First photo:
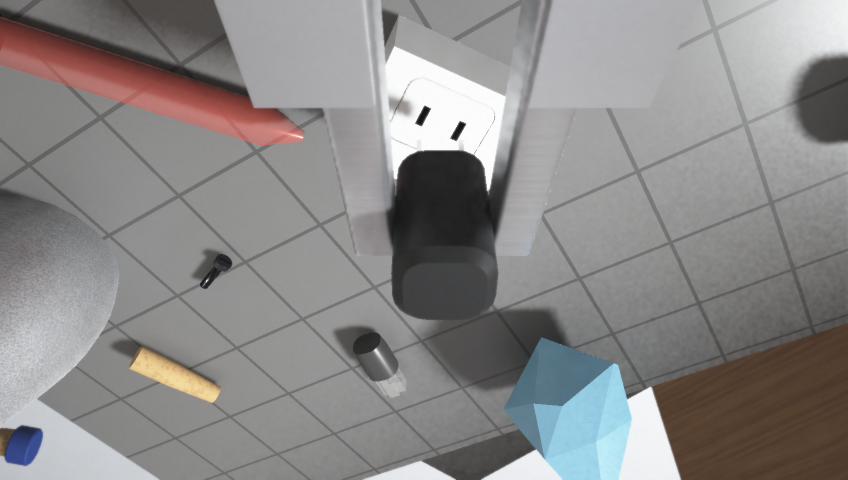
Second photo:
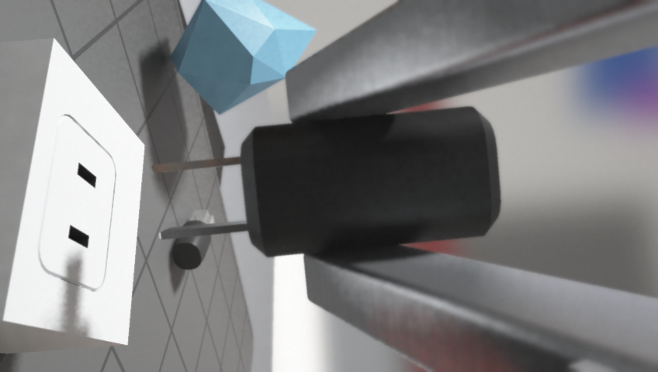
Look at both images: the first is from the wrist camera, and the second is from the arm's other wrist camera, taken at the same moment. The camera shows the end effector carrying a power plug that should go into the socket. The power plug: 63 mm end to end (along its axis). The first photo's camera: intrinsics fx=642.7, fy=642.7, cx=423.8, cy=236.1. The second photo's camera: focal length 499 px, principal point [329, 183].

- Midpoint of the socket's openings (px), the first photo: [440, 123]
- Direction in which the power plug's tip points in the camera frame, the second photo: [-1.00, 0.10, -0.01]
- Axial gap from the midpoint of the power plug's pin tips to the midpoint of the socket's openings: 15.0 mm
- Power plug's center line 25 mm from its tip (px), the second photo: [288, 188]
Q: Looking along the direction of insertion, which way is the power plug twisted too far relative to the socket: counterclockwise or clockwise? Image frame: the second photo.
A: counterclockwise
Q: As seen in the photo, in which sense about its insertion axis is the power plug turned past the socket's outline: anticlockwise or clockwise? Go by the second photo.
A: anticlockwise
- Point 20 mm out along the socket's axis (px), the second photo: [185, 197]
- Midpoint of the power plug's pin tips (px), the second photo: [160, 201]
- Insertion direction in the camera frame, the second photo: [-1.00, 0.08, 0.01]
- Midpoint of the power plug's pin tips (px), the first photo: [439, 147]
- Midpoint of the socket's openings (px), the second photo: [83, 205]
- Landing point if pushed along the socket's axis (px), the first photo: [439, 123]
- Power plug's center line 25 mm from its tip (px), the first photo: [441, 195]
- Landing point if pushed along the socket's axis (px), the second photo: [83, 207]
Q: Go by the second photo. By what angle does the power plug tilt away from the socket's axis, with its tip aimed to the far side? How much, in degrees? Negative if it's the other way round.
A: -1
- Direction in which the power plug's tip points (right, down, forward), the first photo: [0.00, -0.64, 0.77]
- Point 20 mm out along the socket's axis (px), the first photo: [440, 155]
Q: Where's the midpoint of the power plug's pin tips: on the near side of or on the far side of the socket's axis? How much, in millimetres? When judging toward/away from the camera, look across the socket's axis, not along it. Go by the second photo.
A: 0.1 mm to the far side
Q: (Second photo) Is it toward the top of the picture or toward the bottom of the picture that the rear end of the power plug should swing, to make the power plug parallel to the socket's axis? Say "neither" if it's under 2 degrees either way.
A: neither
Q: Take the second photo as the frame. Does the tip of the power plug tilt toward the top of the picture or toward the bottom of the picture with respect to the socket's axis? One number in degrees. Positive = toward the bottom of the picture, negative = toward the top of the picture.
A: +1
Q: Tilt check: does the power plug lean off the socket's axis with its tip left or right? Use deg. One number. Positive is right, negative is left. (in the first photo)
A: -1
